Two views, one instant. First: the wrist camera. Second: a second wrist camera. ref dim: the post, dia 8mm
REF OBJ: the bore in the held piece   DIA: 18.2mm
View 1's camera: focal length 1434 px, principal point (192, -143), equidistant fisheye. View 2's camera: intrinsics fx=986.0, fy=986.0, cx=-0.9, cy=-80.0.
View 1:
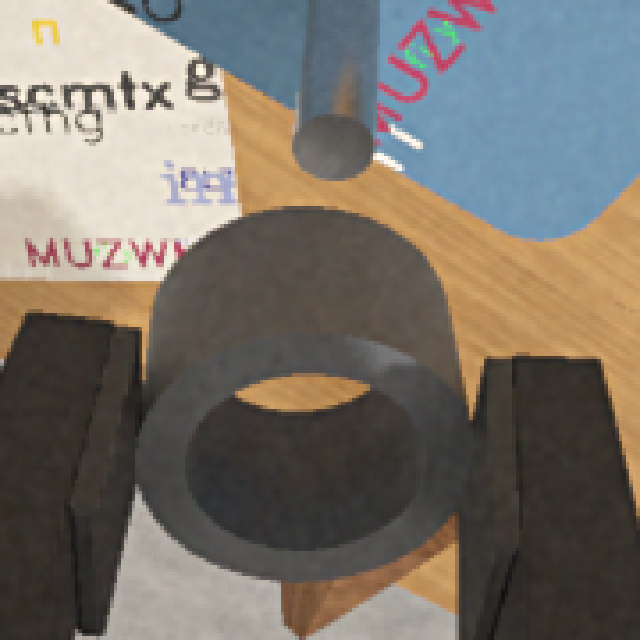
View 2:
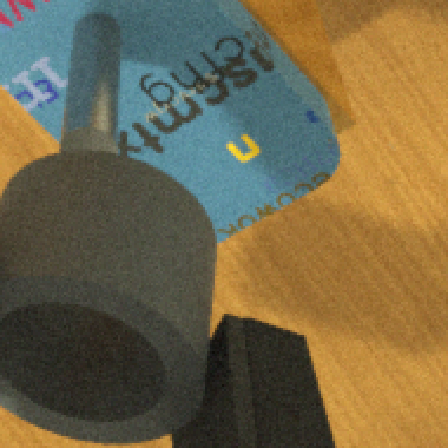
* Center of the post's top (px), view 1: (333, 148)
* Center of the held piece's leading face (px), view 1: (299, 330)
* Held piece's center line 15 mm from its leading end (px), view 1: (304, 443)
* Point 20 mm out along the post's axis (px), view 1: (321, 289)
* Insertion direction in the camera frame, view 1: [0.13, -0.42, 0.90]
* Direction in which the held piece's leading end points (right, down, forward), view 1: [0.04, -0.30, 0.95]
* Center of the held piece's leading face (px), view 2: (105, 231)
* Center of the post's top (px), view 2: (88, 150)
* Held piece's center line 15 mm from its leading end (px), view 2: (81, 340)
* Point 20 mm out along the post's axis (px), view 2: (80, 255)
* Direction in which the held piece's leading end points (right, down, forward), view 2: [0.25, -0.49, 0.83]
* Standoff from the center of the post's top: 20.3 mm
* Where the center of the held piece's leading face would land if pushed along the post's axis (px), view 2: (110, 127)
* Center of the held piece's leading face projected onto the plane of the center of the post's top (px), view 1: (314, 186)
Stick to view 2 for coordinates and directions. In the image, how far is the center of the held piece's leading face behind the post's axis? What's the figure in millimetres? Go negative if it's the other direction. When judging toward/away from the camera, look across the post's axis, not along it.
-4.2
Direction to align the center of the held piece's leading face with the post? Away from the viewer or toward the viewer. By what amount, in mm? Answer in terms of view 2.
Away, 4.2 mm
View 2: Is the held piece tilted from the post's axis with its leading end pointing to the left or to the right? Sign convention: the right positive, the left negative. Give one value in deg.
+7
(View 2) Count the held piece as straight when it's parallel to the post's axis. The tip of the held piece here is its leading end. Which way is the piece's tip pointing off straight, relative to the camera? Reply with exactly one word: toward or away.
toward
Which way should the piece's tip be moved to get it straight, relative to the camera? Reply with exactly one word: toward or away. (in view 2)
away
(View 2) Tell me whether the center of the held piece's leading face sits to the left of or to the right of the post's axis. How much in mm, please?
Right, 2.7 mm
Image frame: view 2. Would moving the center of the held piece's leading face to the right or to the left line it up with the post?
Left
